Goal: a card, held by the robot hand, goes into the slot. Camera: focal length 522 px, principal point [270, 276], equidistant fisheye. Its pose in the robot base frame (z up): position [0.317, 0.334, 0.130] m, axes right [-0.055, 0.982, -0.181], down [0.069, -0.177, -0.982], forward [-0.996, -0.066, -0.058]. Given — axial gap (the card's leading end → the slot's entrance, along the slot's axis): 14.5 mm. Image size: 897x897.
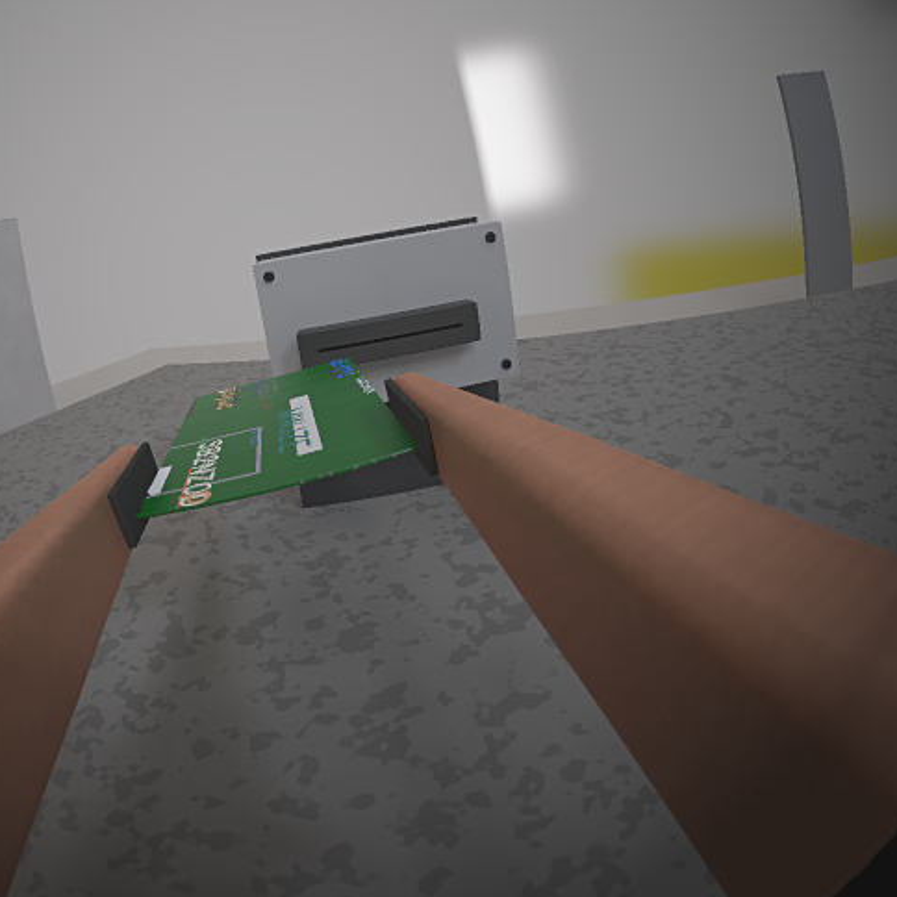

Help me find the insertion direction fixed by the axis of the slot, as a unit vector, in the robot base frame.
[-1.00, 0.03, 0.00]
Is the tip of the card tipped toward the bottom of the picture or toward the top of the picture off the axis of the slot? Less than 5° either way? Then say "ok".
ok
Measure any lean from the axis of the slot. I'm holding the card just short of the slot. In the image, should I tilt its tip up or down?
Up
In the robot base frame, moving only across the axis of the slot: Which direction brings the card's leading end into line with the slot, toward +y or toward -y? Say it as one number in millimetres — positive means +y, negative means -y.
43.5
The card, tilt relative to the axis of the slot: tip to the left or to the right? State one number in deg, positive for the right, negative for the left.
-5
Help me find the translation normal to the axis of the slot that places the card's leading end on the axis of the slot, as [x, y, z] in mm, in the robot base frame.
[1.4, 43.5, 3.8]
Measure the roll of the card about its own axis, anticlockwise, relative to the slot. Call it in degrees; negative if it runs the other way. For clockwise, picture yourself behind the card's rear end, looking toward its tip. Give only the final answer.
5
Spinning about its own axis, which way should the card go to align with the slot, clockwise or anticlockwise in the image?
It should go clockwise.
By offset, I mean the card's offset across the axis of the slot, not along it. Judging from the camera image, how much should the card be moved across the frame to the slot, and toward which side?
42.1 mm toward the right
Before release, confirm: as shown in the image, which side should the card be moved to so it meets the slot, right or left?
Right
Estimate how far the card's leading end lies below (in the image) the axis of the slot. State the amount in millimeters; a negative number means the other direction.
11.7
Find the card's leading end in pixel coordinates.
[271, 379]
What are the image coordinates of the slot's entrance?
[391, 338]
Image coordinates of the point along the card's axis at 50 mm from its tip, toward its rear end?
[273, 426]
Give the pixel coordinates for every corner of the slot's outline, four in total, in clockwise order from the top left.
[320, 349], [459, 323], [460, 326], [321, 352]
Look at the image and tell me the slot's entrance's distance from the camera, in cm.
19.1 cm
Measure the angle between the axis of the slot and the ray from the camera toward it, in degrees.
14°
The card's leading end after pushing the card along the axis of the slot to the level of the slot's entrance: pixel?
[275, 368]
